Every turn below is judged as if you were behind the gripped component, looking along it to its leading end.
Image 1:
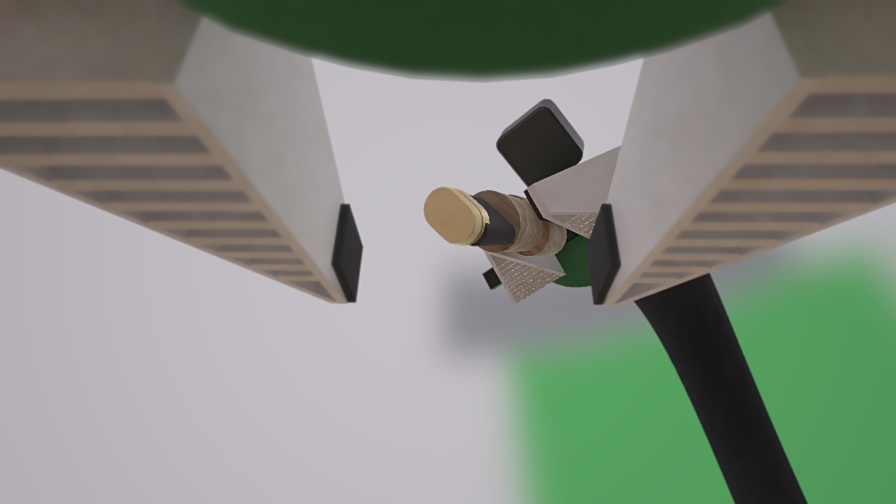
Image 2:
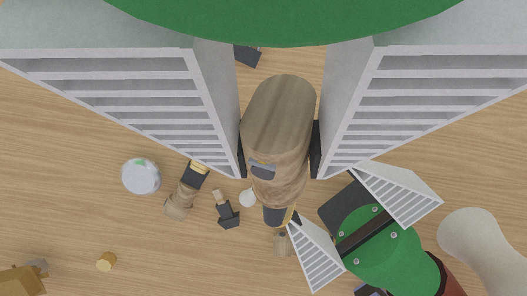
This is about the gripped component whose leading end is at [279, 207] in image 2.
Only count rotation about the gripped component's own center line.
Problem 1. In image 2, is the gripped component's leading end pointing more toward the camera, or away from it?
Away

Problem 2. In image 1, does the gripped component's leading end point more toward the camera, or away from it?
Toward

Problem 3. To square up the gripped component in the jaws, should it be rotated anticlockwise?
Yes
